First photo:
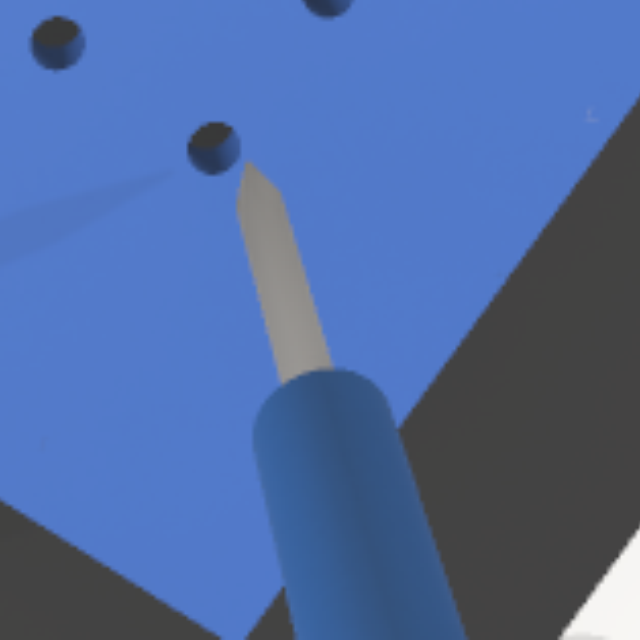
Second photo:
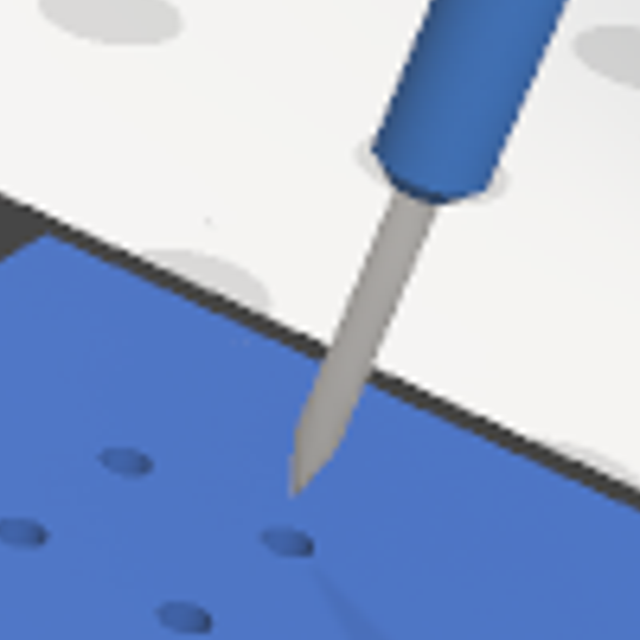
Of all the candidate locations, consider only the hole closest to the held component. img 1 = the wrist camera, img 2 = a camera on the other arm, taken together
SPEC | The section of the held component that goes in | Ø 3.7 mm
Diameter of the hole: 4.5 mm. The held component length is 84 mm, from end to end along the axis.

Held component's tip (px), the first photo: [248, 164]
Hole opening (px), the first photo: [214, 148]
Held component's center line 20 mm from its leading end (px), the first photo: [292, 321]
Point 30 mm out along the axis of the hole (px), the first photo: [265, 339]
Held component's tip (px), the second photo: [293, 495]
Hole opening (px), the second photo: [287, 542]
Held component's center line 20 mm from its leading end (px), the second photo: [378, 289]
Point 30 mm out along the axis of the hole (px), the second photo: [368, 225]
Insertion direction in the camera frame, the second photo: [-0.09, 0.82, 0.56]
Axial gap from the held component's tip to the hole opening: 3.1 mm
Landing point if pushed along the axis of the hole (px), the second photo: [285, 526]
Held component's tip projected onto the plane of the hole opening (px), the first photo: [243, 147]

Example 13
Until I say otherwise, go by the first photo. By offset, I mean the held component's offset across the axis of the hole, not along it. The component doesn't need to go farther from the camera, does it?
No, it doesn't.

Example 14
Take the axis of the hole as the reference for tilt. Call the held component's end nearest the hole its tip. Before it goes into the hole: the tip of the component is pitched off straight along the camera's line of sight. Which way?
Toward the lens

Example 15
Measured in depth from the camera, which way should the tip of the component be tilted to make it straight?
Away from the camera

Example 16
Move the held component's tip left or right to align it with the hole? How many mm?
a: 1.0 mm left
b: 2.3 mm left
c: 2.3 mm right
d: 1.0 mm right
b

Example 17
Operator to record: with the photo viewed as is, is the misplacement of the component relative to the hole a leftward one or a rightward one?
Rightward
